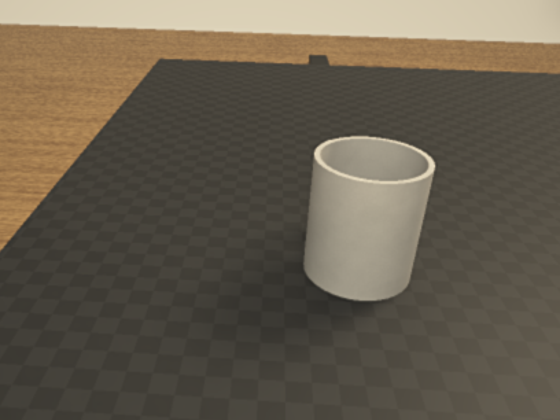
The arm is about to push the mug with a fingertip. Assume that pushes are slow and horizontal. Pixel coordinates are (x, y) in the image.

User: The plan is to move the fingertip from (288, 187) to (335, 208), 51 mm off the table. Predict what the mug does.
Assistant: It slides, and turns counterclockwise by about 25° (seen from above).
